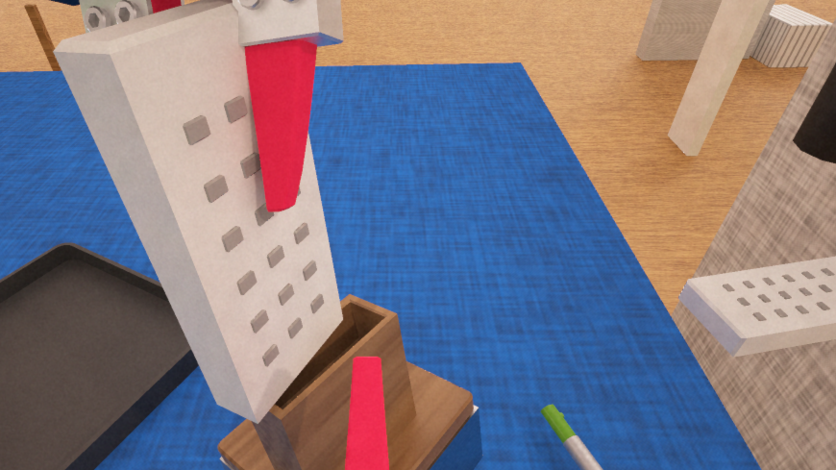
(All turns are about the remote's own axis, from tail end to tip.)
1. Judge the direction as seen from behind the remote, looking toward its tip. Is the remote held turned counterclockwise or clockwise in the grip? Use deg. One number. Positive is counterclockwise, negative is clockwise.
-13
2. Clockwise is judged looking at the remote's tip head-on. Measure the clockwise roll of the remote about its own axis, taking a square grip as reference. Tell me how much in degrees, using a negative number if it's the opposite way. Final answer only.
-13
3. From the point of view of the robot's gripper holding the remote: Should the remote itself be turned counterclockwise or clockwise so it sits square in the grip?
counterclockwise
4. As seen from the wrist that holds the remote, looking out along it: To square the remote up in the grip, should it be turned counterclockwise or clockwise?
counterclockwise
